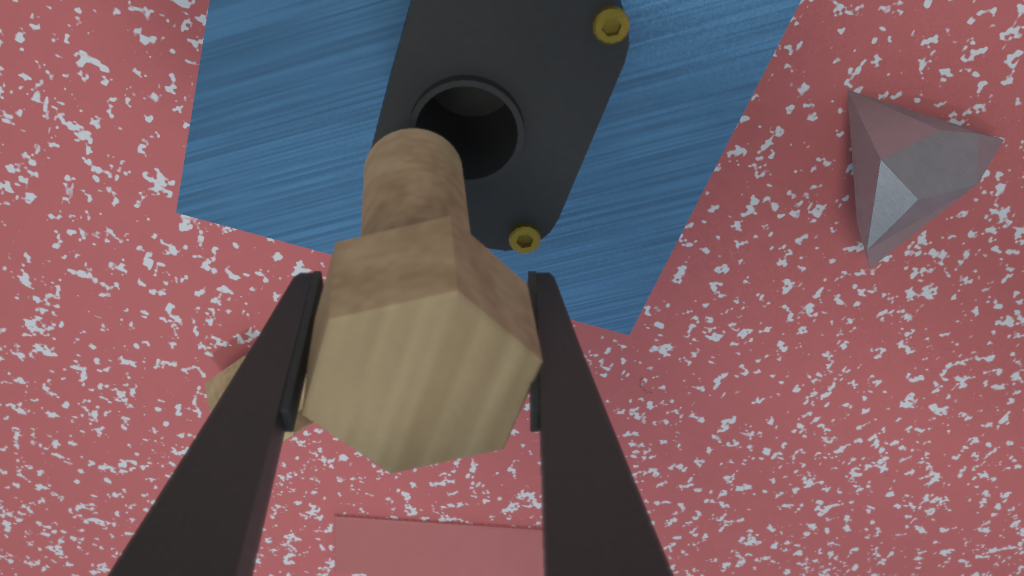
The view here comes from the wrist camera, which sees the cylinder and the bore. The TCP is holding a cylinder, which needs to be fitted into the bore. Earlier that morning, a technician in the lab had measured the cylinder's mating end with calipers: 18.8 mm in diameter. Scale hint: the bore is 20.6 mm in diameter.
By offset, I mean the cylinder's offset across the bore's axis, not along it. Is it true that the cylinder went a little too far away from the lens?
Yes
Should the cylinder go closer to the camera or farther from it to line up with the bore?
Closer
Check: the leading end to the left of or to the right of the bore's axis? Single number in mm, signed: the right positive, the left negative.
-9.5
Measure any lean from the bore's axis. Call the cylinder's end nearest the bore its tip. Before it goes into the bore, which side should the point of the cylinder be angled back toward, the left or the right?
It should be angled back toward the right.
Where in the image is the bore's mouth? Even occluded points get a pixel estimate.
(466, 134)
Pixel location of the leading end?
(413, 168)
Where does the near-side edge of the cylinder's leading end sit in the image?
(417, 133)
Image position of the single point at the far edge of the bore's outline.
(459, 179)
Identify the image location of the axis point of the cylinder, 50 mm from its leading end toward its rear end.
(419, 324)
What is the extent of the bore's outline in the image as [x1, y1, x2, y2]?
[415, 86, 517, 179]
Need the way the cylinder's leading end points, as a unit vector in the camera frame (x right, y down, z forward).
[-0.10, -0.58, 0.81]
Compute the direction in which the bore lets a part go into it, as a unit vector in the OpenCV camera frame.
[0.00, -0.58, 0.82]
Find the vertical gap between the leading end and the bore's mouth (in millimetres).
8.9 mm
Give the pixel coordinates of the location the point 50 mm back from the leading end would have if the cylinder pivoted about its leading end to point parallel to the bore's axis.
(386, 325)
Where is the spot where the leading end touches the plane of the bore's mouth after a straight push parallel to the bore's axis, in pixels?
(417, 147)
